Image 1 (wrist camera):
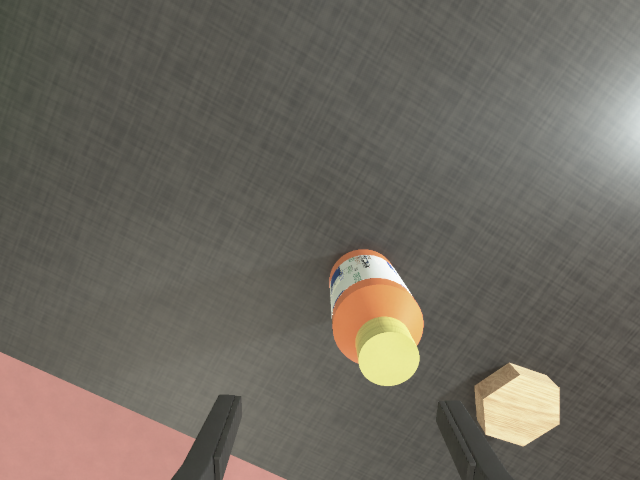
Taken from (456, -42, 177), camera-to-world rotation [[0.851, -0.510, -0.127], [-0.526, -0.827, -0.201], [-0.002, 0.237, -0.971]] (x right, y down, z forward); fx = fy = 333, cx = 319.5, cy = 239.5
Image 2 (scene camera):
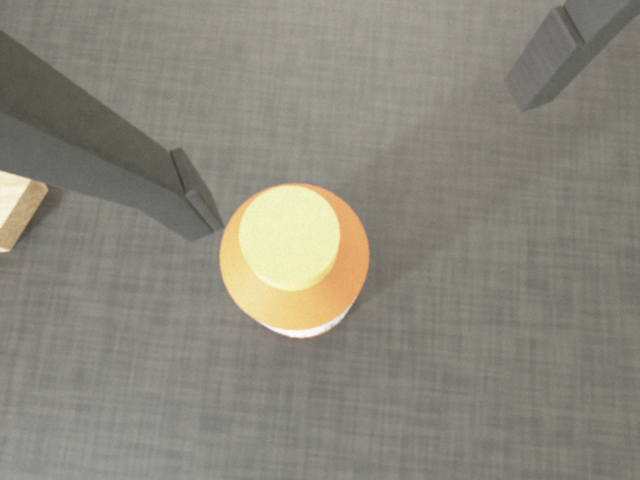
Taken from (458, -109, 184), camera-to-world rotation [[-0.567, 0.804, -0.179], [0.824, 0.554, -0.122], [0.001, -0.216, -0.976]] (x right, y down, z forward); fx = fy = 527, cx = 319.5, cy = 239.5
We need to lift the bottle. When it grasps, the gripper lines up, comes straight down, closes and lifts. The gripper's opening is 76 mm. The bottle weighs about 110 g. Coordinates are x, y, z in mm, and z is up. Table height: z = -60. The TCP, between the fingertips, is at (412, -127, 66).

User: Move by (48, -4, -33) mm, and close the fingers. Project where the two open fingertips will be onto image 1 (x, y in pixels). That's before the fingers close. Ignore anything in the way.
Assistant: (346, 316) and (507, 320)

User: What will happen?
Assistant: A finger catches its edge, and pushes it aside.

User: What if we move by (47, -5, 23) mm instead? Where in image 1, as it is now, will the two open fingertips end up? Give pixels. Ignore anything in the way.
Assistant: (360, 403) and (607, 409)

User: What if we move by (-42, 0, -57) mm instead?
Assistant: (204, 366) and (337, 369)

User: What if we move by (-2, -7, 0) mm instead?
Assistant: (248, 421) and (440, 426)

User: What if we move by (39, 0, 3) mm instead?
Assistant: (327, 363) and (533, 368)
